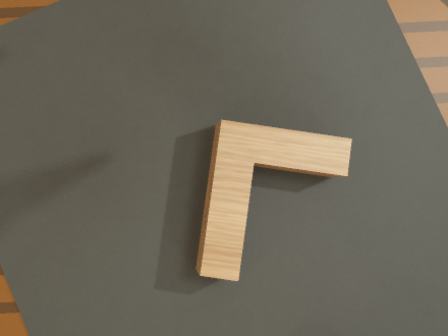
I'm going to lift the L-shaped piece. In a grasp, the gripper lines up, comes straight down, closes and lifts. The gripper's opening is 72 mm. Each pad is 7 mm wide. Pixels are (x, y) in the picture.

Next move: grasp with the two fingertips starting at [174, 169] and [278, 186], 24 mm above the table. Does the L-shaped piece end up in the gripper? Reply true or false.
true
